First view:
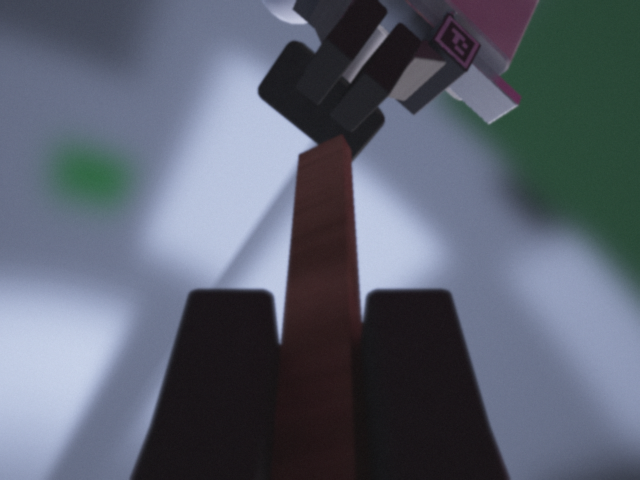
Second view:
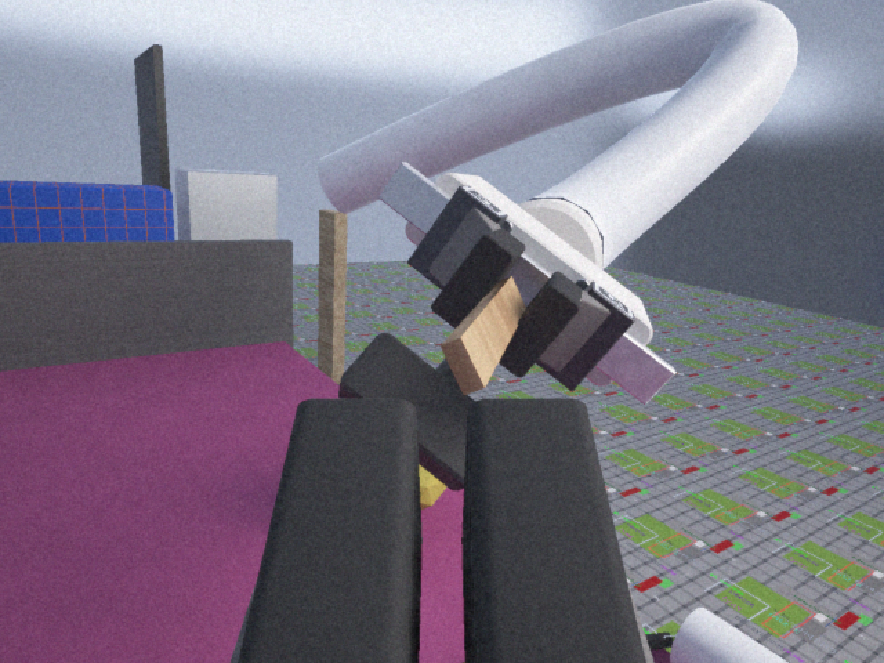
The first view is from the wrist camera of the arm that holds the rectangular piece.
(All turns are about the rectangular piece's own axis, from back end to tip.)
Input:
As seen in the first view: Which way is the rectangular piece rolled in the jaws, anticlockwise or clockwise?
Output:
Anticlockwise
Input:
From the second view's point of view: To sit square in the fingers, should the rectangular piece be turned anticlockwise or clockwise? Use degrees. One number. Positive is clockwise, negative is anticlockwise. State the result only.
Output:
-28
